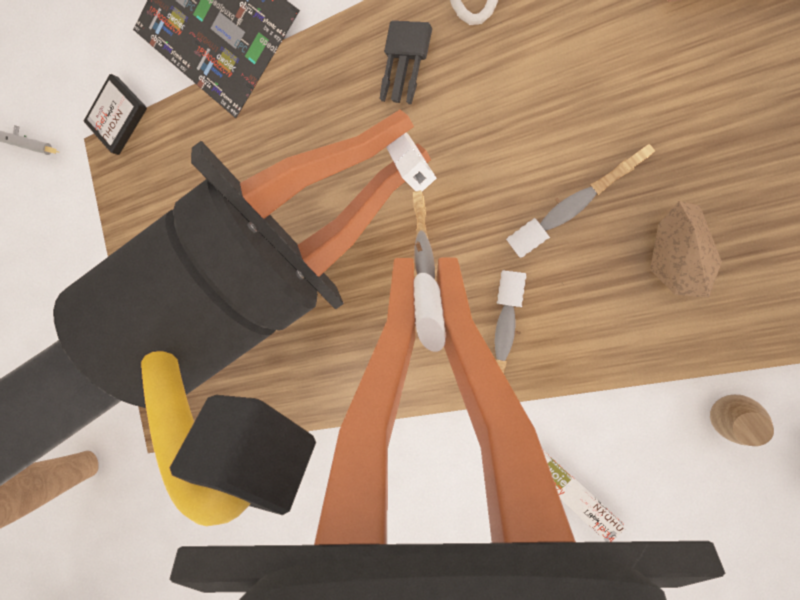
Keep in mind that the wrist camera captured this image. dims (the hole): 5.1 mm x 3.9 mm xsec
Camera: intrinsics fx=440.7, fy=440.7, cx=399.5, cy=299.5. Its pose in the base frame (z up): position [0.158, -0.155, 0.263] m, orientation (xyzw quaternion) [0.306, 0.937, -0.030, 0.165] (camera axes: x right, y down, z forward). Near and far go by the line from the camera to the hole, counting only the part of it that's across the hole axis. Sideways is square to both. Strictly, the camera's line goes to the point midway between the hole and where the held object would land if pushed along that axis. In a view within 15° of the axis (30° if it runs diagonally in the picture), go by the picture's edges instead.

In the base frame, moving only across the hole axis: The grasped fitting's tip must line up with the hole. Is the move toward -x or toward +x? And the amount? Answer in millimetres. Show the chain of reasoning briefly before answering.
Move to the right ≈ 3.9 mm, along [-0.98, 0.12, -0.15]
Move further from the camera ≈ -1.5 mm, along [0.19, 0.60, -0.78]
x: 3.9 × -0.98 + -1.5 × 0.19 = -4.1 mm
=> -x, 4.1 mm
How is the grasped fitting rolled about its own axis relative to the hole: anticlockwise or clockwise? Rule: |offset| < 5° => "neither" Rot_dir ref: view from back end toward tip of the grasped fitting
Clockwise
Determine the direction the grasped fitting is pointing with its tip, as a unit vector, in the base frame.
[-0.13, -0.64, -0.76]
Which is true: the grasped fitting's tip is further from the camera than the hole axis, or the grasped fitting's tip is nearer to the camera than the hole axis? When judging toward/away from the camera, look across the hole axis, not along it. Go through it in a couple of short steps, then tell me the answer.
Tip at (418, 195), hole at (419, 178)
Gap along the axis ≈ 8.2 mm
Pushed straight in, it lands at (413, 185)
Its miss has a component of 3.1 px further from the camera
Scale that way ≈ 2.01 px/mm
Offset = 3.1 / 2.01 = 1.5 mm
=> Further
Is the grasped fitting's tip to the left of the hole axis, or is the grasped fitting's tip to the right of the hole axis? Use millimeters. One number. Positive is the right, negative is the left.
-3.9
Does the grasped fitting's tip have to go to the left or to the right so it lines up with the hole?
Right
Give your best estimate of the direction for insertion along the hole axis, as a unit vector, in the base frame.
[0.00, -0.79, -0.61]
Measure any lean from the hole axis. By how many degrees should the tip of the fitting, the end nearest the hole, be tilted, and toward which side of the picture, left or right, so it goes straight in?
10° to the left
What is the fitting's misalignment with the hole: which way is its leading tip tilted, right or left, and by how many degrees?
Right, 10 degrees
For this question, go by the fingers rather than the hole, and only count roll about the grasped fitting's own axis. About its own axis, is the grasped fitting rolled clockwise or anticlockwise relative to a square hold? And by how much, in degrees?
Anticlockwise, 17°
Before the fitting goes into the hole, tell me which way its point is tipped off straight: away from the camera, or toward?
Away
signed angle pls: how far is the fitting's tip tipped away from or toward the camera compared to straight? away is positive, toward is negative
+11°
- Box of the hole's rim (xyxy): [412, 171, 426, 184]
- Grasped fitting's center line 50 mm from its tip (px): (424, 262)
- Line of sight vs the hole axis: 33°
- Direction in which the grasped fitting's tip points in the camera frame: [-0.01, -0.63, 0.78]
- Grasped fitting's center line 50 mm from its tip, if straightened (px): (459, 269)
